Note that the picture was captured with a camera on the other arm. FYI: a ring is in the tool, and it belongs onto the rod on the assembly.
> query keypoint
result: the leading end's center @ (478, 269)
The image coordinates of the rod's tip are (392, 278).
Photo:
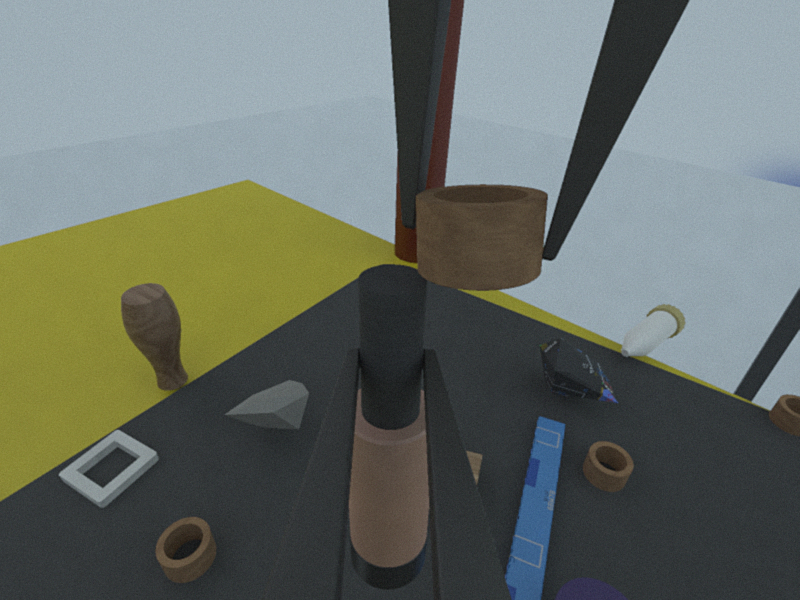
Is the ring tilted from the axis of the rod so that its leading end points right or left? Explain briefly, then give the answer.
Leading end at (478, 269)
10 mm back along its center line: (479, 215)
If it were straight, that would be at (484, 217)
The difference has a component of 3.9 px left
At about 5.71 px/mm, that's 3.9 / 5.71 = 0.7 mm
Its tail end leans asin(0.7 / 10) = 4° that way, so its leading end points right
Answer: right
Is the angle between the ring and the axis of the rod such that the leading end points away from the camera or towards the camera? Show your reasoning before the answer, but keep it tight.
Leading end at (478, 269)
10 mm back along its center line: (479, 215)
If it were straight, that would be at (484, 217)
The difference has a component of 1.9 px away from the camera
At about 1.85 px/mm, that's 1.9 / 1.85 = 1.0 mm
Its tail end leans asin(1.0 / 10) = 6° that way, so its leading end points towards the camera
Answer: towards
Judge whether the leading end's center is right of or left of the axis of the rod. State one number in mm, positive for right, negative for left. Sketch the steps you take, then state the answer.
Leading end at (478, 269), rod at (392, 278)
Gap along the axis ≈ 2.1 mm
Pushed straight on, it lands at (476, 279)
Its miss has a component of 83.9 px right
Scale that way ≈ 5.33 px/mm
Offset = 83.9 / 5.33 = 15.7 mm
Answer: +15.7
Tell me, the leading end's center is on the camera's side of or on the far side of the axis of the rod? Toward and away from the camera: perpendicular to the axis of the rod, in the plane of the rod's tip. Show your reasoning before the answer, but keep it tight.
Leading end at (478, 269), rod at (392, 278)
Gap along the axis ≈ 2.1 mm
Pushed straight on, it lands at (476, 279)
Its miss has a component of 4.7 px away from the camera
Scale that way ≈ 2.35 px/mm
Offset = 4.7 / 2.35 = 2.0 mm
Answer: far side
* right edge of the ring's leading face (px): (539, 268)
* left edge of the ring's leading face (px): (417, 269)
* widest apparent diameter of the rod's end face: 69 px
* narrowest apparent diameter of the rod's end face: 31 px
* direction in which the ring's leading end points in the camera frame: [0.04, 0.92, 0.39]
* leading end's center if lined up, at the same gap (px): (392, 268)
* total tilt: 7°
